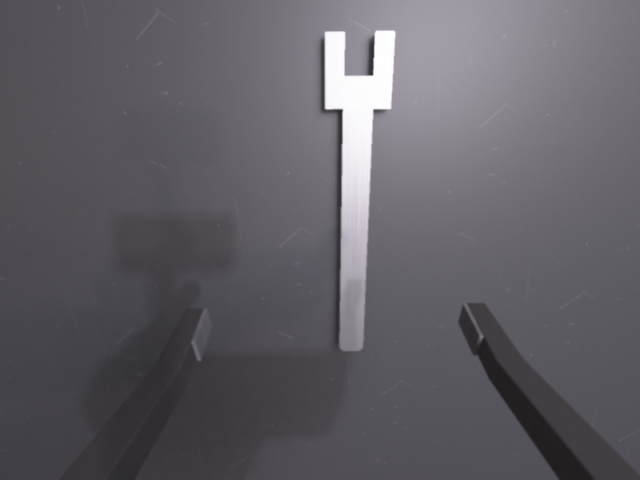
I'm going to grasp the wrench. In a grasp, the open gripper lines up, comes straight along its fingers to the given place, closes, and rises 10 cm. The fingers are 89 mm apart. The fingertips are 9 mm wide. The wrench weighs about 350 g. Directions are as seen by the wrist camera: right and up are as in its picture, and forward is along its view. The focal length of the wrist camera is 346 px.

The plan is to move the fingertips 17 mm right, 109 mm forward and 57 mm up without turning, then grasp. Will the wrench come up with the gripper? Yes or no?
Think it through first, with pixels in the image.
Open fingertips: [286, 195] and [419, 193]
Their height above the table: 4 mm
Way in: clear.
The fingers overlap it by 8 mm from their tips.
Width at the pads: 17 mm
Once gripped, the pads press on it head-on.
Weight: about 350 g
Center of mass: [354, 198]
The pads can hold that.
Answer: Yes
